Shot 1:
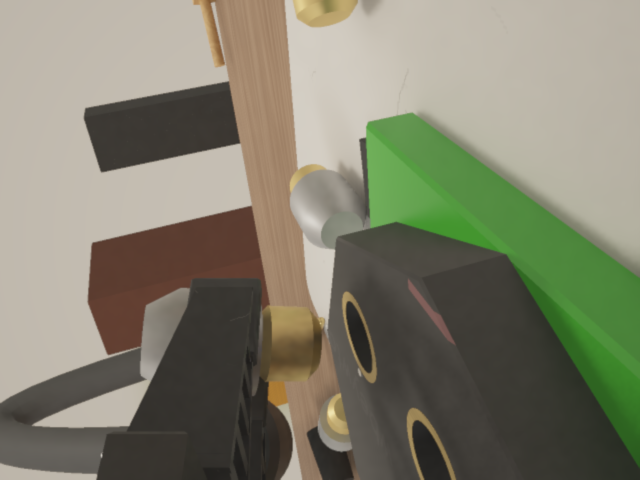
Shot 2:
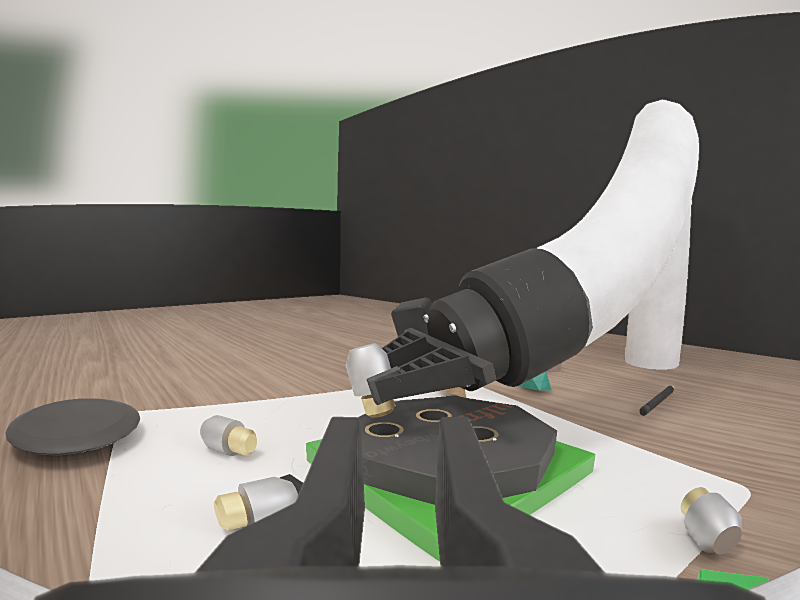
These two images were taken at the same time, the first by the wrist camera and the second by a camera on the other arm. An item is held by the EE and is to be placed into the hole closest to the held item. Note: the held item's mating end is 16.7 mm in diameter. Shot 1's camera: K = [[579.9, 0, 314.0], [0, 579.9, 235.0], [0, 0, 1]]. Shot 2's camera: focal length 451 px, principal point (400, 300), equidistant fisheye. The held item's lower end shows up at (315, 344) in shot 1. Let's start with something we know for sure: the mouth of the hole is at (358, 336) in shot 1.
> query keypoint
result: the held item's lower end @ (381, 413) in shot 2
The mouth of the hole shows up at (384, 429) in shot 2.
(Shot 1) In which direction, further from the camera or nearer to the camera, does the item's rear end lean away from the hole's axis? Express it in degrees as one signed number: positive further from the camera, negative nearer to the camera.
-5

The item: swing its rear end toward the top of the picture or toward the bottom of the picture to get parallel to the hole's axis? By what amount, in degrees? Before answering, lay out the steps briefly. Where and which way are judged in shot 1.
Tip at (315, 344)
30 mm back along its center line: (182, 341)
If it were straight, that would be at (185, 381)
The difference has a component of 40.1 px toward the top of the picture
At about 4.63 px/mm, that's 40.1 / 4.63 = 8.7 mm
Its rear end leans asin(8.7 / 30) = 17° that way, so its tip points toward the bottom of the picture
Final answer: down, 17°

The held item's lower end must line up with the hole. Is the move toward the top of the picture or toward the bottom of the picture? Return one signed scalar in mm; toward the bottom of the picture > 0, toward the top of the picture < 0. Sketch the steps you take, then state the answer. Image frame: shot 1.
Tip at (315, 344), hole at (358, 336)
Gap along the axis ≈ 9.7 mm
Pushed straight in, it lands at (355, 332)
Its miss has a component of 4.8 px toward the top of the picture
Scale that way ≈ 4.4 px/mm
Offset = 4.8 / 4.4 = 1.1 mm
Final answer: 1.1
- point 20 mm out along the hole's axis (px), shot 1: (274, 361)
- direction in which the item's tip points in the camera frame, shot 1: [0.97, 0.06, 0.22]
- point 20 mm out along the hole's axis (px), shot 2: (384, 395)
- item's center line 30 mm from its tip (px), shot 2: (366, 361)
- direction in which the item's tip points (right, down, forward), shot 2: [0.26, 0.96, -0.01]
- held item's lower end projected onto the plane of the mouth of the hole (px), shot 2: (381, 430)
